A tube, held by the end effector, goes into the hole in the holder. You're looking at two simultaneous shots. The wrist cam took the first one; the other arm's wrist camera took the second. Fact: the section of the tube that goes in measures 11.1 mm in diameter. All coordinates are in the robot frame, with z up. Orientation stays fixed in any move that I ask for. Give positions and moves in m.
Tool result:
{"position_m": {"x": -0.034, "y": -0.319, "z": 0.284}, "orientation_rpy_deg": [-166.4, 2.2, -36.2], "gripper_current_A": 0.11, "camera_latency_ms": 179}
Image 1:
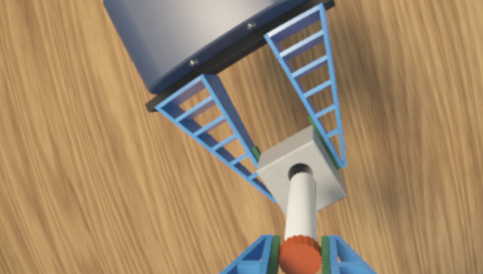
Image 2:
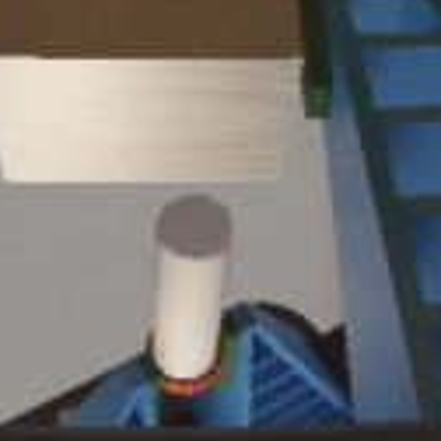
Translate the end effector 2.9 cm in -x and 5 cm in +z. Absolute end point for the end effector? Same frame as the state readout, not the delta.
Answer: {"x": -0.063, "y": -0.319, "z": 0.334}
